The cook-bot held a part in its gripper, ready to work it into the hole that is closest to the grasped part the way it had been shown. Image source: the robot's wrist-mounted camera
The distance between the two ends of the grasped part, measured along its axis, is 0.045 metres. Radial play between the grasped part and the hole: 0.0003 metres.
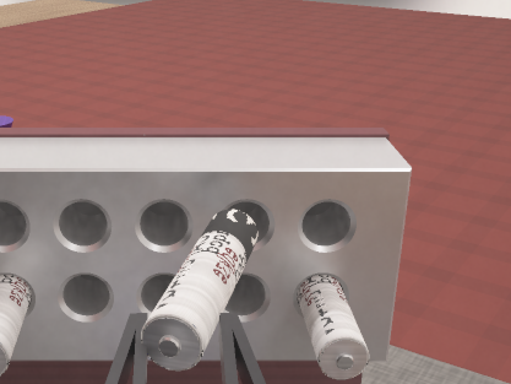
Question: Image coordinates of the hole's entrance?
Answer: (245, 226)
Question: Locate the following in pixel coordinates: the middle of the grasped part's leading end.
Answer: (233, 231)
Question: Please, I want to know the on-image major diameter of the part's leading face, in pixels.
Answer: 48 px
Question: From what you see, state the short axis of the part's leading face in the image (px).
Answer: 42 px
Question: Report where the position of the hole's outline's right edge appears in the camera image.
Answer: (269, 221)
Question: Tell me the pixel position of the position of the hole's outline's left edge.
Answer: (221, 231)
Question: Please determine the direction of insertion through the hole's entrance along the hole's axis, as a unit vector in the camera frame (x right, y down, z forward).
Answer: [0.00, -0.38, 0.93]
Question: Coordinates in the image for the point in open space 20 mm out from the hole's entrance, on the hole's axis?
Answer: (254, 266)
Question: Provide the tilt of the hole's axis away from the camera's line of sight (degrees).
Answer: 25°
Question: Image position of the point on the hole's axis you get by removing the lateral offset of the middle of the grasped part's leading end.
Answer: (250, 249)
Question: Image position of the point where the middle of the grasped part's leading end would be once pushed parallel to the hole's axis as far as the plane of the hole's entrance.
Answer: (229, 209)
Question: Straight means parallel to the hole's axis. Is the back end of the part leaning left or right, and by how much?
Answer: Left, 17°
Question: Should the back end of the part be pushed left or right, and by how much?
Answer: Right, 17°
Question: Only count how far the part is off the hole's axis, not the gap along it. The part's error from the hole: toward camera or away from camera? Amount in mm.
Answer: Toward camera, 5 mm.
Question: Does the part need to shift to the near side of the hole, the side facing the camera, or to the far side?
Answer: far
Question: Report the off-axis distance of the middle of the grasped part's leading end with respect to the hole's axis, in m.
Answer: 0.006 m
